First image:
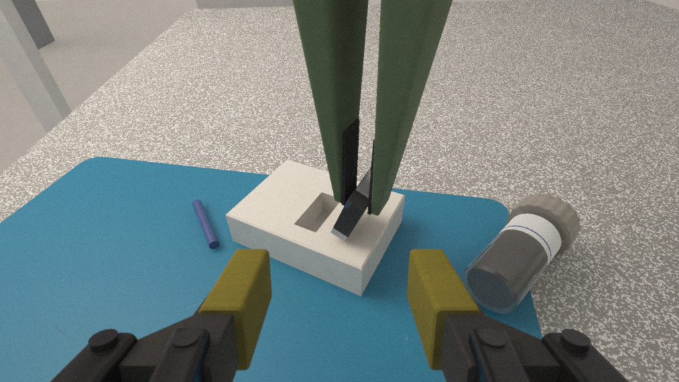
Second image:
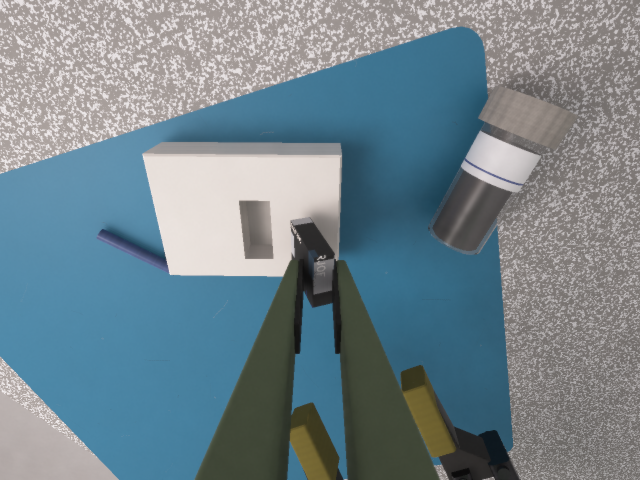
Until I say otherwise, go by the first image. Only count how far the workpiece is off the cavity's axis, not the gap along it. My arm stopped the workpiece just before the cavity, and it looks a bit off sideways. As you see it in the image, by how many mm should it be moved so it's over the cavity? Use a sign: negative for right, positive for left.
+15.0 mm
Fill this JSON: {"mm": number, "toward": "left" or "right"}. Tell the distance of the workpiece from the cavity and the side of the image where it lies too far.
{"mm": 15.0, "toward": "right"}
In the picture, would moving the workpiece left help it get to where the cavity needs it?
Yes
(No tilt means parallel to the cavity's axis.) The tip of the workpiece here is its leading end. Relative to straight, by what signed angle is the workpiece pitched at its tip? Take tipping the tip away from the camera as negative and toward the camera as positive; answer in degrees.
-15°
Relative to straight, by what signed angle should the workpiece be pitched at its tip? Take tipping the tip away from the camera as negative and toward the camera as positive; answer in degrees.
+15°
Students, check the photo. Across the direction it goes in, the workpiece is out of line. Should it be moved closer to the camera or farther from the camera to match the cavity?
Farther
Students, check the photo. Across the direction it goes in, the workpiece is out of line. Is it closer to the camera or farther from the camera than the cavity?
Closer
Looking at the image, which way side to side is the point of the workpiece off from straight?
Left
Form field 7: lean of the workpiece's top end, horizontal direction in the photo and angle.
Right, 16°
